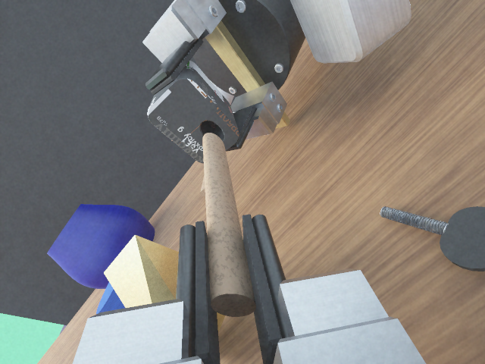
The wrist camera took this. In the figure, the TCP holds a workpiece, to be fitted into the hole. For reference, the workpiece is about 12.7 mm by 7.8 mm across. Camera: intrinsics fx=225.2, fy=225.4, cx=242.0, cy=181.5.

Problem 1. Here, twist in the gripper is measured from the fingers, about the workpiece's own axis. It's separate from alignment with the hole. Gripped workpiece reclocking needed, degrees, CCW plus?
-26°
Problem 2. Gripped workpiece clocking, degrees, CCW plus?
+26°
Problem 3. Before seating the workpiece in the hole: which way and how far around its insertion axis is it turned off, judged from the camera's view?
clockwise 11°
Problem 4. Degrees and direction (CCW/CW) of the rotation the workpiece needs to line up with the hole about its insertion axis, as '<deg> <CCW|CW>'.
11 CCW
